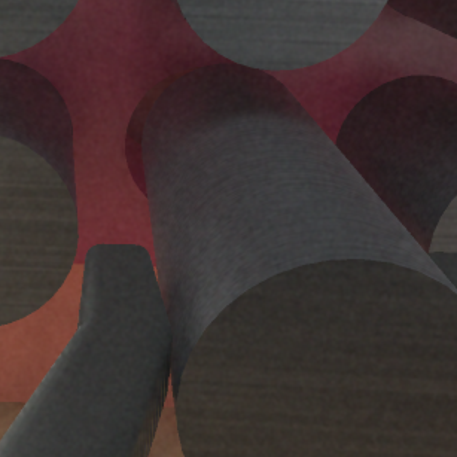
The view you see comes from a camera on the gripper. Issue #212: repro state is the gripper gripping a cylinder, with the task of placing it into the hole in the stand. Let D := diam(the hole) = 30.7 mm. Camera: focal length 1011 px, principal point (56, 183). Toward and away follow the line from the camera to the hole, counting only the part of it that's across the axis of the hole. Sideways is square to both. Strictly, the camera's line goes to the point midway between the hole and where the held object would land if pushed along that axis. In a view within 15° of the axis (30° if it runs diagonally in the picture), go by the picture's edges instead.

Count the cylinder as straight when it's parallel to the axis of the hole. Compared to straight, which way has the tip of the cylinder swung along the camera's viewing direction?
Away from the camera
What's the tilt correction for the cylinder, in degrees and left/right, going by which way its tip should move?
2° left
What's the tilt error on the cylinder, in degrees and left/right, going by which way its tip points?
2° right
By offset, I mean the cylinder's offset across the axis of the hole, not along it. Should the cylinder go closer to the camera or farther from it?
Farther
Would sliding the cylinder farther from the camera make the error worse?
No
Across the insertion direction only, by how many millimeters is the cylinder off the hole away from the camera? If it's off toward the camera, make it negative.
-1.1 mm
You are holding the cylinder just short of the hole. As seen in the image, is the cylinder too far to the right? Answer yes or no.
Yes
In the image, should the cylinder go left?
Yes
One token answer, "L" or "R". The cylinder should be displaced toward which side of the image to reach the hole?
L
